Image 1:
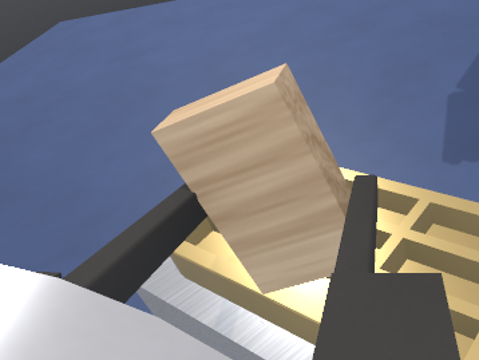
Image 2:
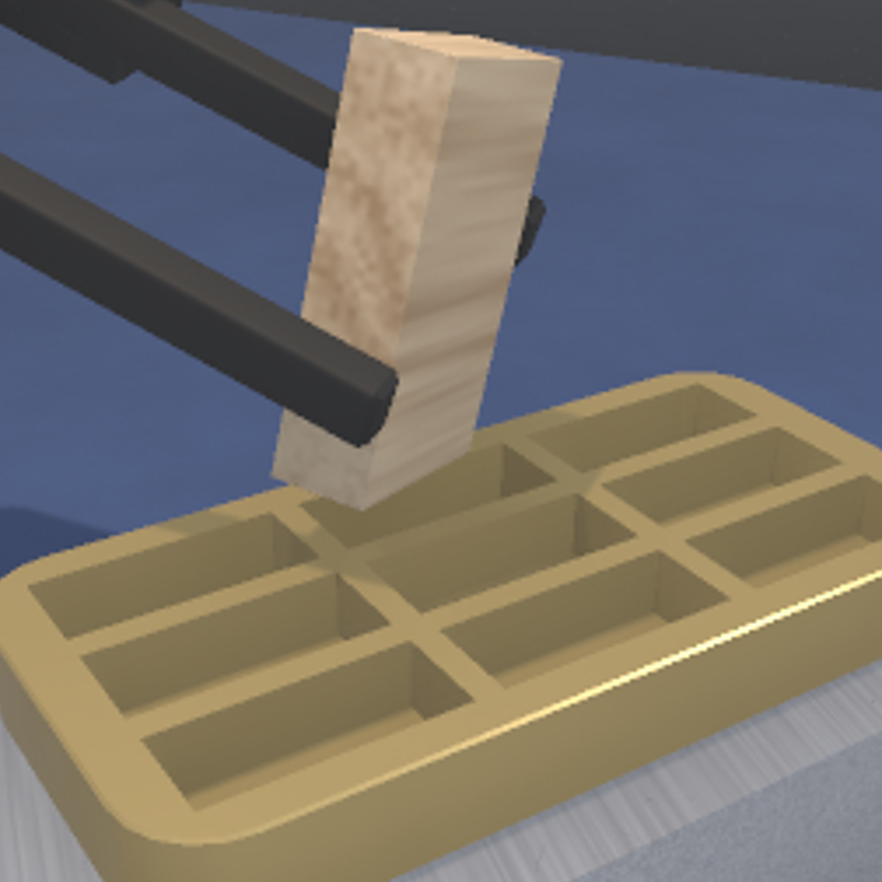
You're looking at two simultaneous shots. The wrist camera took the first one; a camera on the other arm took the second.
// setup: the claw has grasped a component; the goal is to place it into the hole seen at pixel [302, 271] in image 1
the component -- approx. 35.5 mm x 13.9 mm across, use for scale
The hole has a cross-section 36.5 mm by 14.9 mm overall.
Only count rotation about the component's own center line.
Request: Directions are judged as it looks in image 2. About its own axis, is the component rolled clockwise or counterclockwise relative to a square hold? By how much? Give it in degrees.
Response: 2° clockwise
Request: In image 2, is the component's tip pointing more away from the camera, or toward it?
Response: away
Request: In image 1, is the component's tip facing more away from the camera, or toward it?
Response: away
